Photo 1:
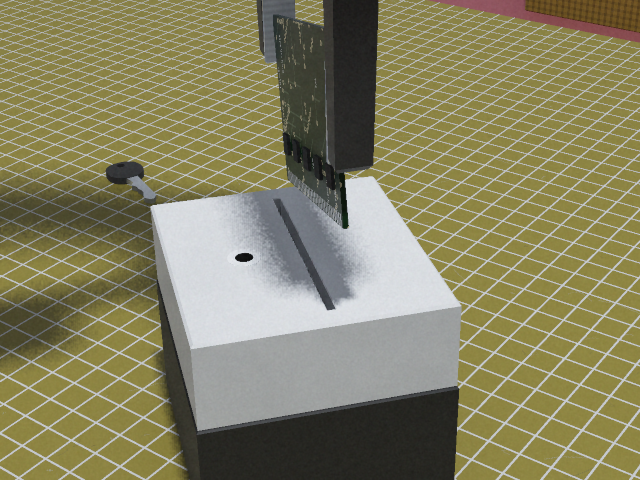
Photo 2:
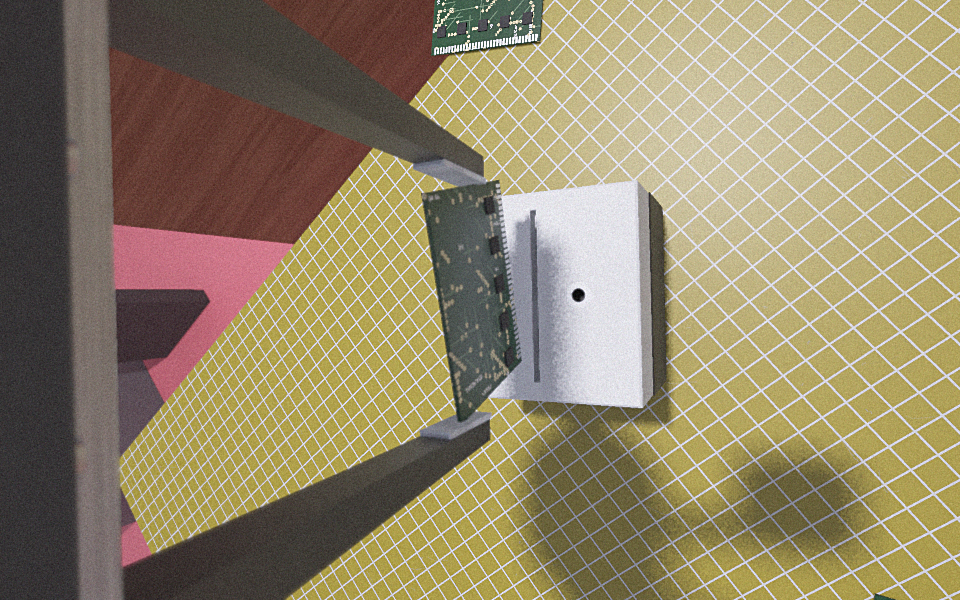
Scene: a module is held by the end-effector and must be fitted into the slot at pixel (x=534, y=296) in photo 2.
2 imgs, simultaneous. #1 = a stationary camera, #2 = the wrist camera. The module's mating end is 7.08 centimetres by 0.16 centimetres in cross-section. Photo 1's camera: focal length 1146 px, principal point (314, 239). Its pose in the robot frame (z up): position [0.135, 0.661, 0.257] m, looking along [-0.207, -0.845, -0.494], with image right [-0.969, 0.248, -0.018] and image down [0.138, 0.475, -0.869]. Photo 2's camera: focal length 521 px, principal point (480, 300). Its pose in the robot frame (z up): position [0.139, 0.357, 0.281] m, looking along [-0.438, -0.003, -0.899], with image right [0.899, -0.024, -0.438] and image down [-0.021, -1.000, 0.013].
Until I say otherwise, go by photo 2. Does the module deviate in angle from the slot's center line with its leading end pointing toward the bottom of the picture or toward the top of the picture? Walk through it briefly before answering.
Leading end at (509, 274)
50 mm back along its center line: (448, 311)
If it were straight, that would be at (443, 268)
The difference has a component of 42.8 px toward the bottom of the picture
At about 3.36 px/mm, that's 42.8 / 3.36 = 12.7 mm
Its rear end leans asin(12.7 / 50) = 15° that way, so its leading end points toward the top of the picture
Answer: Up
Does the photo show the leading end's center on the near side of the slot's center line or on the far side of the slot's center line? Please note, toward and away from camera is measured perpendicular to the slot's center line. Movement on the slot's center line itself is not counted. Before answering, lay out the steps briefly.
Photo 2: leading end at (509, 274), slot at (534, 296)
Photo 1: leading end at (315, 202), slot at (301, 249)
Let g be the gap along the axis, d the offset away from photo 2's camera, and s the offset downward in photo 2
s ≈ -8.5 mm
In photo 2 it looks 9.5 mm out along the axis: 0.34 g + 0.94 d + 0.05 s = 9.5
In photo 1 it looks 14.0 mm out along the axis: 0.87 g + 0.08 d + 0.49 s = 14.0
Solving: g = 20.6 mm, d = 3.1 mm
Answer: Far side
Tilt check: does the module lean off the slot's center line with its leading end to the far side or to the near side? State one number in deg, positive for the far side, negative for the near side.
1
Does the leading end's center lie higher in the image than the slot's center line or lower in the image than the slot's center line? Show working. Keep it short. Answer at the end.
Leading end at (509, 274), slot at (534, 296)
Gap along the axis ≈ 20.8 mm
Pushed straight in, it lands at (528, 275)
Its miss has a component of 20.5 px toward the top of the picture
Scale that way ≈ 2.4 px/mm
Offset = 20.5 / 2.4 = 8.5 mm
Answer: Higher
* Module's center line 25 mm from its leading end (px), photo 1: (308, 119)
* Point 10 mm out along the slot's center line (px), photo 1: (301, 221)
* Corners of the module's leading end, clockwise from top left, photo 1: (288, 180), (293, 180), (347, 227), (341, 228)
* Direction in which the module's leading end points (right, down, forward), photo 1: [0.08, 0.96, 0.26]
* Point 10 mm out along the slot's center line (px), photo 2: (526, 296)
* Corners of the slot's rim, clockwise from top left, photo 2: (529, 211), (535, 210), (539, 381), (533, 381)
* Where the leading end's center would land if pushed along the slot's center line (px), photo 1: (316, 261)
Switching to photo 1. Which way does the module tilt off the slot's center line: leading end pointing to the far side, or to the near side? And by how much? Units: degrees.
14° to the near side
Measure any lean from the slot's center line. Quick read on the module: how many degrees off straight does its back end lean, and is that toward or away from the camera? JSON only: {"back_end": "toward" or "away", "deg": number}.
{"back_end": "away", "deg": 14}
